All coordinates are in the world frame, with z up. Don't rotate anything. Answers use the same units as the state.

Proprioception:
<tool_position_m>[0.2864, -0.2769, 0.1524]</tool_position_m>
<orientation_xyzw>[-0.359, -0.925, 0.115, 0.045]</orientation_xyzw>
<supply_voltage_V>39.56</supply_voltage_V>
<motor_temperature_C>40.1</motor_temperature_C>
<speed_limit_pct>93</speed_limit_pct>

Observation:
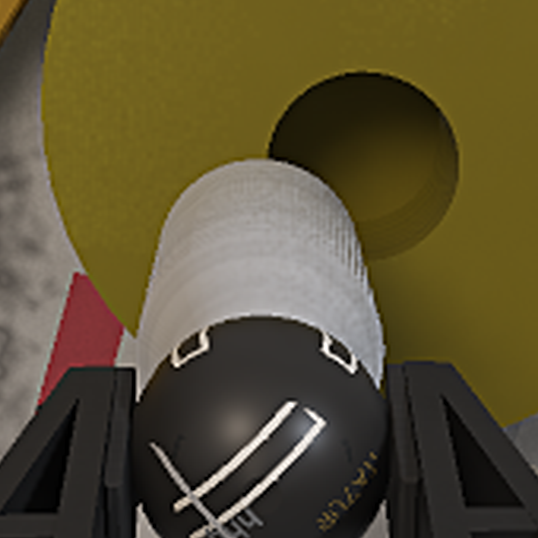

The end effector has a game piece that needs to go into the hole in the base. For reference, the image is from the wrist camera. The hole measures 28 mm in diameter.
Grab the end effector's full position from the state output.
[0.2864, -0.2769, 0.1524]
